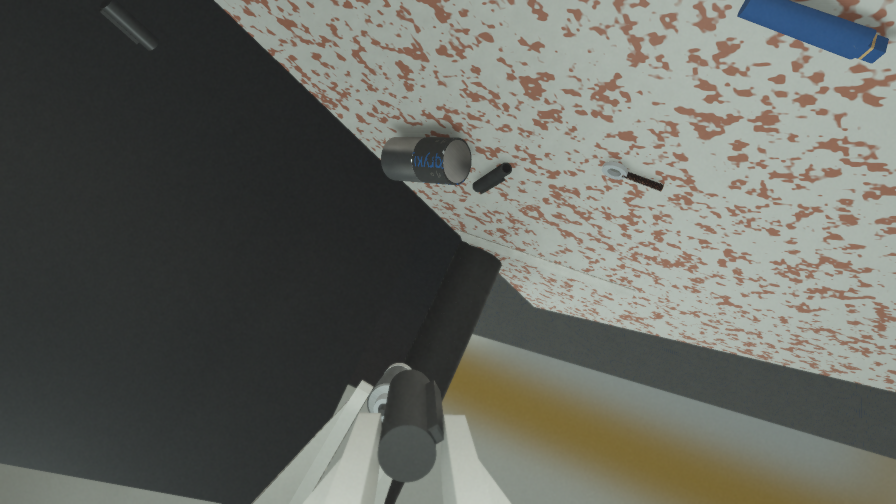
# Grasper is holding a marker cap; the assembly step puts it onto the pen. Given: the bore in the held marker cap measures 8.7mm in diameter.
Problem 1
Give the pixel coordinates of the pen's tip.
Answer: (381, 412)
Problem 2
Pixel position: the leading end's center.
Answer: (410, 390)
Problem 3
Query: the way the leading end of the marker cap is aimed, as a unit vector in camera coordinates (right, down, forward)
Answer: [-0.04, -0.08, 1.00]
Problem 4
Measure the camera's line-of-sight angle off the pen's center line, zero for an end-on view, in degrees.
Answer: 12°
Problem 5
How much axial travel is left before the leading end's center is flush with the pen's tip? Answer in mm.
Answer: Can't tell exactly when looking along the axis: about 8 to 27 mm. A look from the side would help.
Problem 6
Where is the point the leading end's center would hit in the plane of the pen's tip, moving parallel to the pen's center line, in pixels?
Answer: (412, 381)
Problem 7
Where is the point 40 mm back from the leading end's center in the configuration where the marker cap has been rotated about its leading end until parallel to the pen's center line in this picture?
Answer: (401, 418)
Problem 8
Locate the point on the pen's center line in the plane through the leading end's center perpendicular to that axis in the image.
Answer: (375, 424)
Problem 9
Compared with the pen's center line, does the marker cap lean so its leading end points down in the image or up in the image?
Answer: Up
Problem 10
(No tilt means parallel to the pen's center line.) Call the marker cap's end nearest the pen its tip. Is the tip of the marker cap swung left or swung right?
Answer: It's swung left.
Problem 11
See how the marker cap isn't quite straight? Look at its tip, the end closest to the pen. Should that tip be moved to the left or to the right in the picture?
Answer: Right
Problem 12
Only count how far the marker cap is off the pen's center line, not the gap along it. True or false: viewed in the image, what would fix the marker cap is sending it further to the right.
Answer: False
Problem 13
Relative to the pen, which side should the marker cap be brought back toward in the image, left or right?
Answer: Left
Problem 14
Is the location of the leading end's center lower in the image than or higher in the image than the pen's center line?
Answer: Higher
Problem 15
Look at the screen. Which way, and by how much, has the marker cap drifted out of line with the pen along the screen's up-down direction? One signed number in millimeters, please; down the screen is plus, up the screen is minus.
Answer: -9 mm
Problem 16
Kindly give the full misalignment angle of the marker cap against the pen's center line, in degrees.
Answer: 9°
